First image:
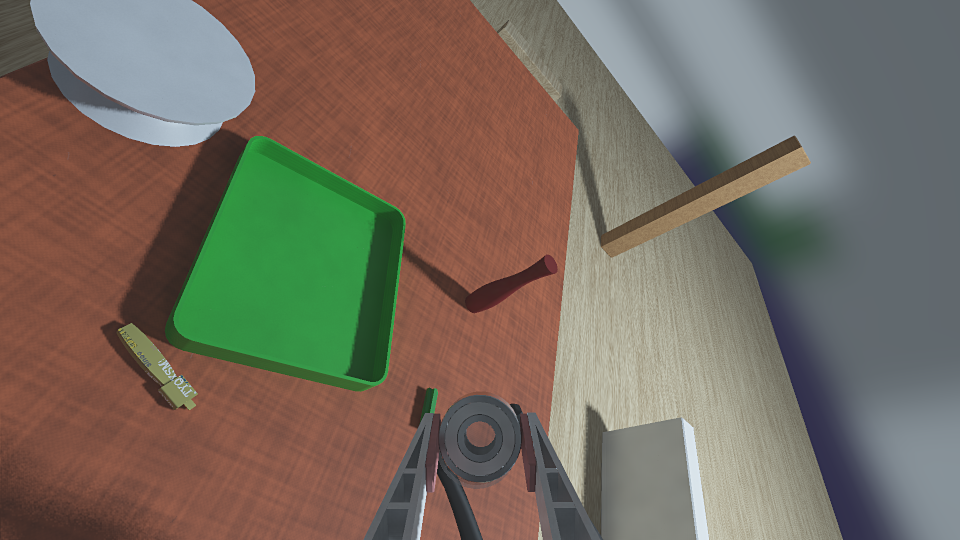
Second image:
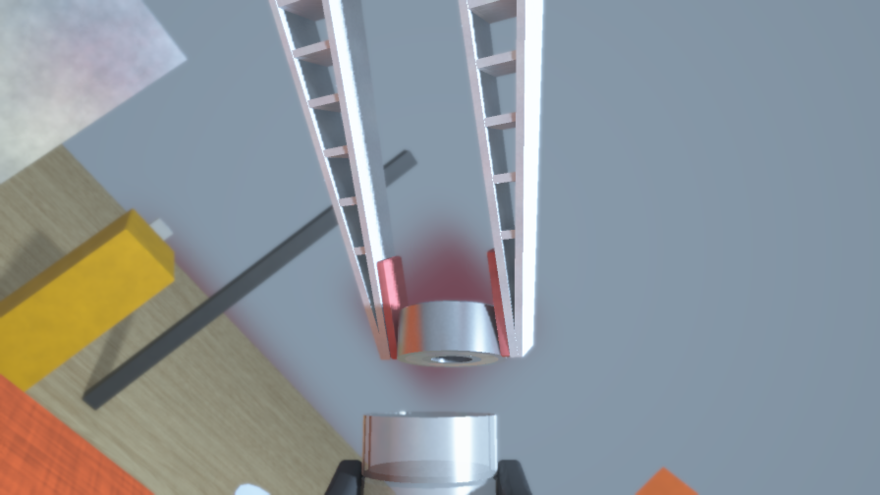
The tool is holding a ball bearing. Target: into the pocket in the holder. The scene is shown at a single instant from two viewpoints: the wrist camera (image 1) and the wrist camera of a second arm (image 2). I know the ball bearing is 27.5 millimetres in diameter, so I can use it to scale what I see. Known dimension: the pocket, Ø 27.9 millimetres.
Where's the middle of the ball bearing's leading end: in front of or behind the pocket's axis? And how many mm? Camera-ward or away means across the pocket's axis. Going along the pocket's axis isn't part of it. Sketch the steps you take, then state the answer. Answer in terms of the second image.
The second image: leading end at (451, 359), pocket at (429, 414)
The first image: leading end at (480, 431), pocket at (476, 447)
Let g be the gap along the axis, d the offset away from the second image's camera, and s the offset to the right in the second image
s ≈ 5.2 mm
In the second image it looks 13.2 mm out along the axis: 1.0 g + 0.04 d = 13.2
In the first image it looks -5.1 mm out along the axis: 0.3 g - 0.86 d - 0.4 s = -5.1
Solving: g = 12.9 mm, d = 8.0 mm
Answer: Behind, 8.0 mm
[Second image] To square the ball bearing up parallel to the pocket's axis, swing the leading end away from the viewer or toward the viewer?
Away
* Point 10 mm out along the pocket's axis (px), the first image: (476, 456)
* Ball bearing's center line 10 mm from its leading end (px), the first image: (480, 437)
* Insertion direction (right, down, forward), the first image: [0.00, 0.08, 1.00]
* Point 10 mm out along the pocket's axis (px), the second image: (430, 370)
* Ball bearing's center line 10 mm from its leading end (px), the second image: (451, 320)
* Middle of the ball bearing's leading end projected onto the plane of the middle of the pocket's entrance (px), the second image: (451, 412)
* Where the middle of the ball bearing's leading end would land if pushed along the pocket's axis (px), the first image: (480, 421)
